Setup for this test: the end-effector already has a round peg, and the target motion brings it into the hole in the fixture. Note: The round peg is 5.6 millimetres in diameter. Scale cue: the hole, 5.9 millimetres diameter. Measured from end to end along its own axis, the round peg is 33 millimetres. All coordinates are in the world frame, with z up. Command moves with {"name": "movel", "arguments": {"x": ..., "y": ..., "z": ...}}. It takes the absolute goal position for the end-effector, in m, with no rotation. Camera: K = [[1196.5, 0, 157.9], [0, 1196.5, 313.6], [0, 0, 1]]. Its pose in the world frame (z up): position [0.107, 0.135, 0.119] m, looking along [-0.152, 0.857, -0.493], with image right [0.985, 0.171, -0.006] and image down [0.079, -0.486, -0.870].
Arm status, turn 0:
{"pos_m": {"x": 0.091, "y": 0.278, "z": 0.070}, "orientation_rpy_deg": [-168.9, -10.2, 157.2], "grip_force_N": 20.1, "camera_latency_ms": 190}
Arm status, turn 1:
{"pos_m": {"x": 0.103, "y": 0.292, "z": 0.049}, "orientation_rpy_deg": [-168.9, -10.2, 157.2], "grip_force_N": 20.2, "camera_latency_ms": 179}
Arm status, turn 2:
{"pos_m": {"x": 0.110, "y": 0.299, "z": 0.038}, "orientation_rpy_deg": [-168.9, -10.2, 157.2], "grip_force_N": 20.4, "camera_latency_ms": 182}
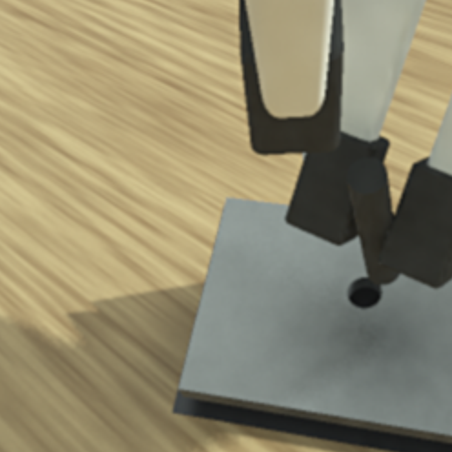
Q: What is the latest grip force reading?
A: 20.4 N

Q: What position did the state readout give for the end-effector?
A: {"x": 0.110, "y": 0.299, "z": 0.038}

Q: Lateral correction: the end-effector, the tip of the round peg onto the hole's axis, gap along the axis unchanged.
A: {"name": "movel", "arguments": {"x": 0.107, "y": 0.300, "z": 0.038}}

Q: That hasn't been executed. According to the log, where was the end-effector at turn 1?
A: {"x": 0.103, "y": 0.292, "z": 0.049}
